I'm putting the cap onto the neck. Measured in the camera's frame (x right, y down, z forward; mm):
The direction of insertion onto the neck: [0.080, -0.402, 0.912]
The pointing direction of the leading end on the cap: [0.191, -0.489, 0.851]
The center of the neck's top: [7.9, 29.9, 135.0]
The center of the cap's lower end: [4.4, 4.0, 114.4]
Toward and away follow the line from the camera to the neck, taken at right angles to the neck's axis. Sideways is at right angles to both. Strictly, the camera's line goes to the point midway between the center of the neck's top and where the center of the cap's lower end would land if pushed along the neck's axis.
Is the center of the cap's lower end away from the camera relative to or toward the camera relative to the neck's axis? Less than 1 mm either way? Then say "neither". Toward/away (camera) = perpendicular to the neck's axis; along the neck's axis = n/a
toward

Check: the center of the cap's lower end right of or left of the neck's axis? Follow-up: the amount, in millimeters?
left, 4.0 mm

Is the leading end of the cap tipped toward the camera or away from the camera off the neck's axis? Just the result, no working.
toward

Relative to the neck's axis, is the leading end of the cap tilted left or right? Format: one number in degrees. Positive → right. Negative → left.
6
